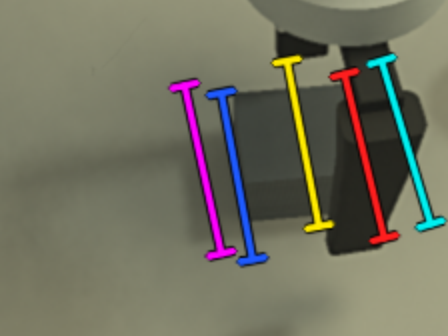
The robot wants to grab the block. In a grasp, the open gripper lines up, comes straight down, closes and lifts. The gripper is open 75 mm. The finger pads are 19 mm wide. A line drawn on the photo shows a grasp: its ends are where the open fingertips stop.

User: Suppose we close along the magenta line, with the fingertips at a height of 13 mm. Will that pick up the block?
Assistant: No.
